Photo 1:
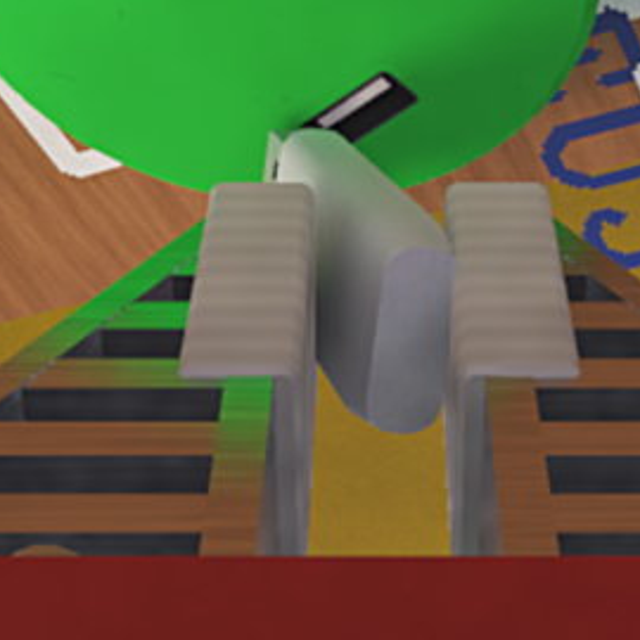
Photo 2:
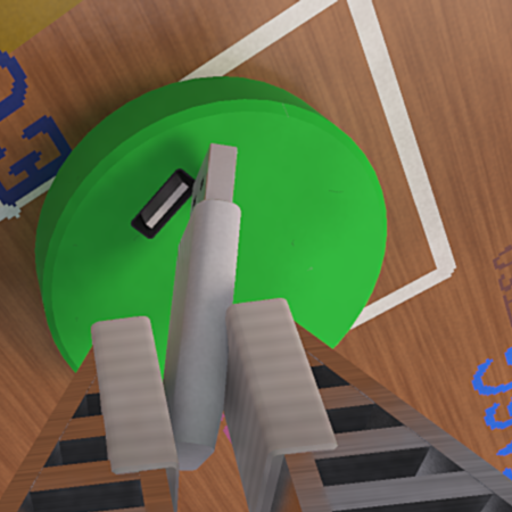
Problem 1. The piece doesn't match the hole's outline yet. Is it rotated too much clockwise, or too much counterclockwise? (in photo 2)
It's rotated too much counterclockwise.
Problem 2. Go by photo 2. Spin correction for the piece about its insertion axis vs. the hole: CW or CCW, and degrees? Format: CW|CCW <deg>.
CW 35
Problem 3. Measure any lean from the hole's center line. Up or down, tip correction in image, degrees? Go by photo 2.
Down 34°
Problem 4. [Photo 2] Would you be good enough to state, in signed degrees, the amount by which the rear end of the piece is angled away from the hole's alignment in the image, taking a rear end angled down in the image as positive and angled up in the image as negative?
+34°
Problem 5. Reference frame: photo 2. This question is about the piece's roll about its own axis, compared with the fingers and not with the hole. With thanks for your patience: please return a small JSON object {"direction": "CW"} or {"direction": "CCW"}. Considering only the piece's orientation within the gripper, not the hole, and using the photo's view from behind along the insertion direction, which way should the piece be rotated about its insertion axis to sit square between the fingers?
{"direction": "CCW"}
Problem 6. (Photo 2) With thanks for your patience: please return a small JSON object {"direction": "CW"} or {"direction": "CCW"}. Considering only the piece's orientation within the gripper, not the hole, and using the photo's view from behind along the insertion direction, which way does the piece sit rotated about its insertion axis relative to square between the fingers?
{"direction": "CW"}
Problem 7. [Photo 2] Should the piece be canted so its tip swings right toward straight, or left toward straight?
Left
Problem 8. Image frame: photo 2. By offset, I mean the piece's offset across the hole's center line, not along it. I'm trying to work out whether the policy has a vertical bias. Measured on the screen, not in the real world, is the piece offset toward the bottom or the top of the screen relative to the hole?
Top
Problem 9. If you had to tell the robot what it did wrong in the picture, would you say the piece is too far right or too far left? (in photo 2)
I'd say it's too far right.
